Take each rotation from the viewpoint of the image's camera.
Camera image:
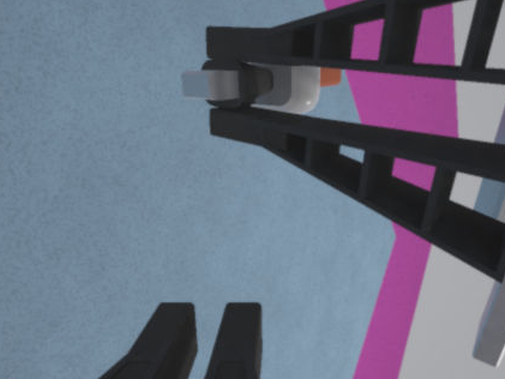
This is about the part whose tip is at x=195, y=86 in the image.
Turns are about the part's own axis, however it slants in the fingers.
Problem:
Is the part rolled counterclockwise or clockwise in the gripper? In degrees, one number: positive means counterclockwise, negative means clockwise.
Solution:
+4.0
